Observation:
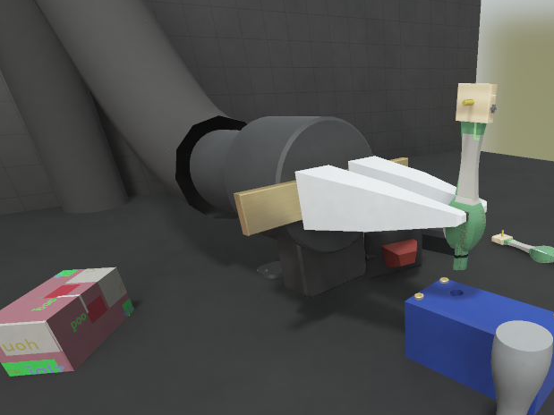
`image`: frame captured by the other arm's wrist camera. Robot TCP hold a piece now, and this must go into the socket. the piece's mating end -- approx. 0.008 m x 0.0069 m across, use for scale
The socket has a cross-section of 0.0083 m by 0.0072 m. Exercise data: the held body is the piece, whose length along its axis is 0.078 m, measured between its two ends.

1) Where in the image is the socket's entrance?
(456,292)
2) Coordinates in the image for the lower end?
(459,267)
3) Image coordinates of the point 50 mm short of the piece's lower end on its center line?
(470,160)
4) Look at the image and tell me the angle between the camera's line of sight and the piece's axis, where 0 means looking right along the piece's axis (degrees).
65°
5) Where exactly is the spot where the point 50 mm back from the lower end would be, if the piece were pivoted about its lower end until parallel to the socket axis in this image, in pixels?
(466,160)
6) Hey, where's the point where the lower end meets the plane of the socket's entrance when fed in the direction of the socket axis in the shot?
(457,303)
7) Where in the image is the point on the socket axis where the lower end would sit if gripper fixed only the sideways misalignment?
(458,257)
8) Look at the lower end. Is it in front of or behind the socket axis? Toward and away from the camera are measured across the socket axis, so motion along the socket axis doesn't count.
In front
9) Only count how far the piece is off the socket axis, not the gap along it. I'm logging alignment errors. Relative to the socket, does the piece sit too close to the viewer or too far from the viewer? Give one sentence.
It sits too close to the viewer.
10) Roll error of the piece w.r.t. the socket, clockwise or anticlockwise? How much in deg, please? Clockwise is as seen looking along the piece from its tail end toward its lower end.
Hard to tell from this view: probably between 14° clockwise and 15° anticlockwise. I'd look again from closer, or from another side.
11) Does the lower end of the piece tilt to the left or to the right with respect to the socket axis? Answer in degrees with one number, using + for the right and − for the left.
-2
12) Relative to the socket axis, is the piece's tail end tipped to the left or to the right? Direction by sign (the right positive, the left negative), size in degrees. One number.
+2
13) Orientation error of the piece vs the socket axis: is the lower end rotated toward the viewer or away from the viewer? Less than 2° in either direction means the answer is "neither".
neither
